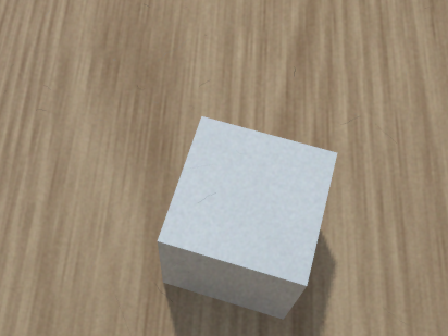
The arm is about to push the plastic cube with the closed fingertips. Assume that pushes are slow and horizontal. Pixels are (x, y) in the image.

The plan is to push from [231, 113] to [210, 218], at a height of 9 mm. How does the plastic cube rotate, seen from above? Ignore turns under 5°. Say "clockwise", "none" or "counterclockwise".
counterclockwise
